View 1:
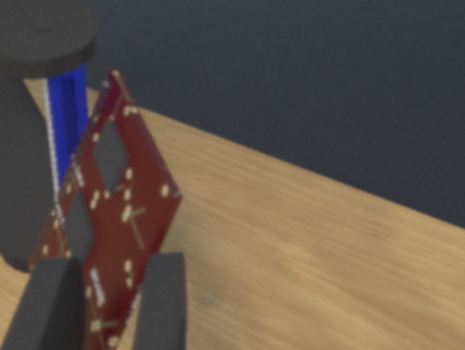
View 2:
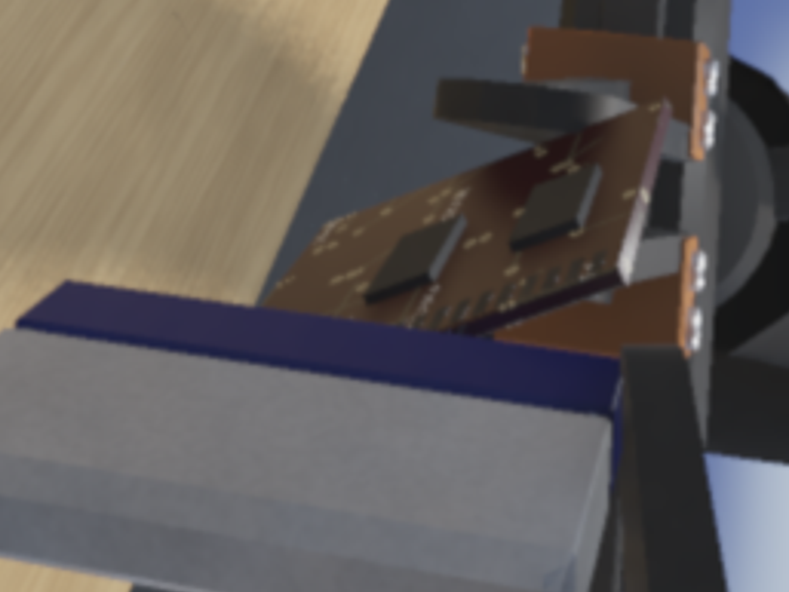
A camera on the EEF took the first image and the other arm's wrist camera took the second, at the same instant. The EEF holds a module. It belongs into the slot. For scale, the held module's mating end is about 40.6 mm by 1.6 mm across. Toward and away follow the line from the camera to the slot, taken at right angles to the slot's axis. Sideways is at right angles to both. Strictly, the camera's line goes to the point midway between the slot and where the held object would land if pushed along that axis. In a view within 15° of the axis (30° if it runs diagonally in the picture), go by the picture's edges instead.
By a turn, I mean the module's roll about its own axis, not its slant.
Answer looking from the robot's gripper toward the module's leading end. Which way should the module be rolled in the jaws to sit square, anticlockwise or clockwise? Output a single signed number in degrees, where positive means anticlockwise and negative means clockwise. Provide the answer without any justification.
26.5
